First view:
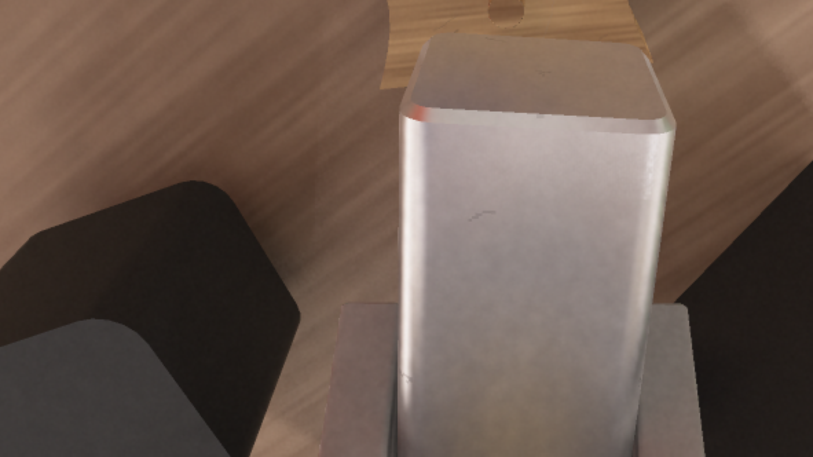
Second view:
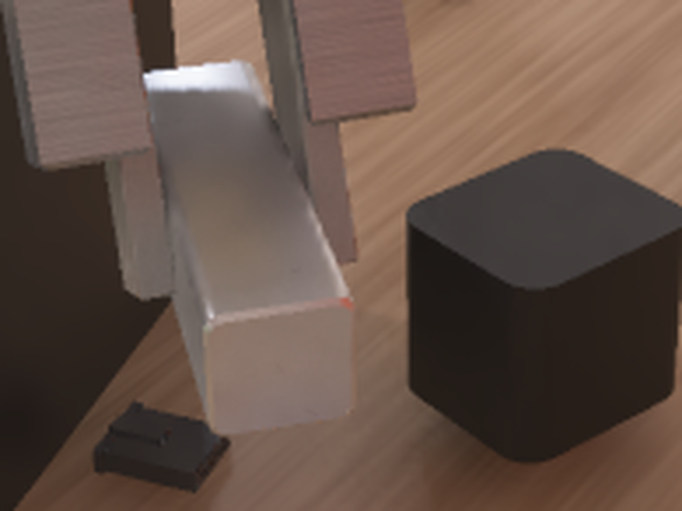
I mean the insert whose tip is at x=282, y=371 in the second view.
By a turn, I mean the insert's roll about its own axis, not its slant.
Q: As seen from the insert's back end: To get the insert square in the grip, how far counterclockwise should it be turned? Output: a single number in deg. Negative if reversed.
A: 0
